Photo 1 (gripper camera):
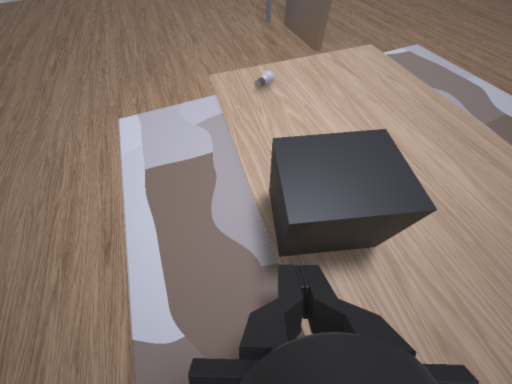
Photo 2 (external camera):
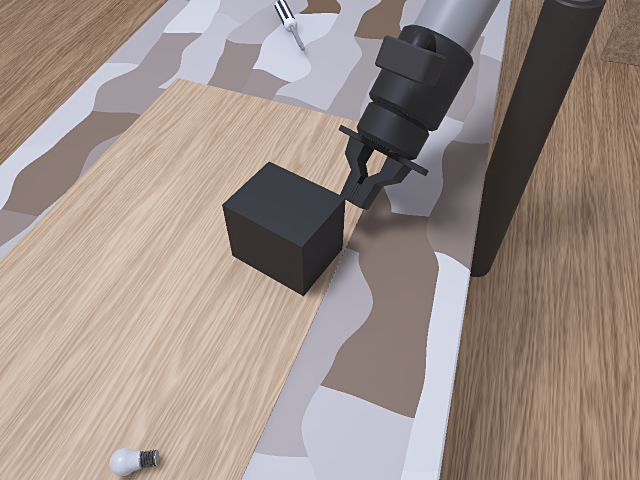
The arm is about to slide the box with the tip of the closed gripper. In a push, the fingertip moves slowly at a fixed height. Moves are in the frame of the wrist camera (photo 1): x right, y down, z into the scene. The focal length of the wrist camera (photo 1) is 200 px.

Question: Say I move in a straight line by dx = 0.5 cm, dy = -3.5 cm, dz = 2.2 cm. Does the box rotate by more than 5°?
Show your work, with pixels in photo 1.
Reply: The push goes from [297, 279] to [297, 219].
In photo 1, it goes mostly up.
The center of mass is at [328, 197].
The push's line passes left of the center of mass.
Pushing up, left of the center of mass, turns it clockwise.
Answer: Yes
